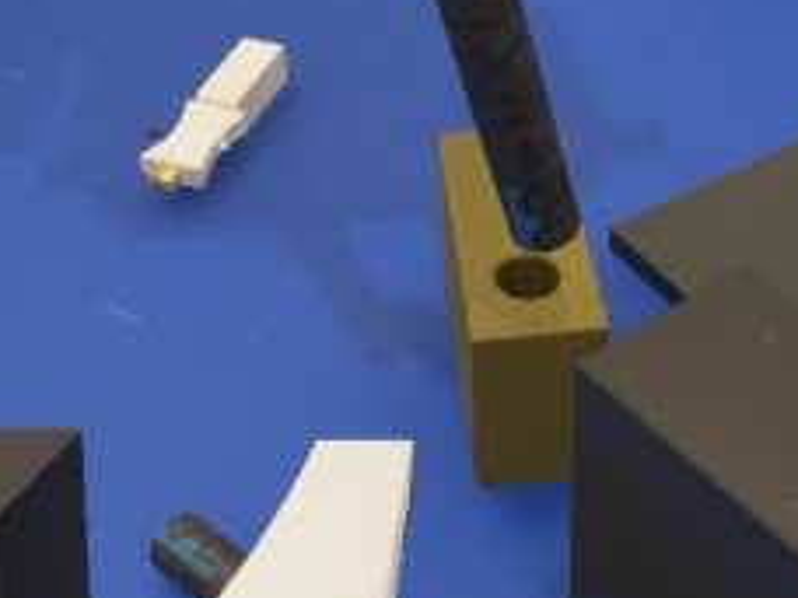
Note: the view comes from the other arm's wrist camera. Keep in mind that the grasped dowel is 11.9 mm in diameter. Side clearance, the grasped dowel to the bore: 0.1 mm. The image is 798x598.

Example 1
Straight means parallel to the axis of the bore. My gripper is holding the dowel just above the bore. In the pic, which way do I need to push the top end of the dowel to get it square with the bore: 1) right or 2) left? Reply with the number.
1
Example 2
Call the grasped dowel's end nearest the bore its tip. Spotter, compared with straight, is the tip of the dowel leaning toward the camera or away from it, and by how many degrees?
Away from the camera, 5°
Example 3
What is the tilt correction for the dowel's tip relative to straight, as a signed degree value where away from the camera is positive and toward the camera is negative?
-5°
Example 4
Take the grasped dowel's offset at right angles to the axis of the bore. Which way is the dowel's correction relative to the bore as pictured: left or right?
Left
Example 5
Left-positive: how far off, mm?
-3 mm
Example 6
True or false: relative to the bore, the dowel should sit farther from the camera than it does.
True
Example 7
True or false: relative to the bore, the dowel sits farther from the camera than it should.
False
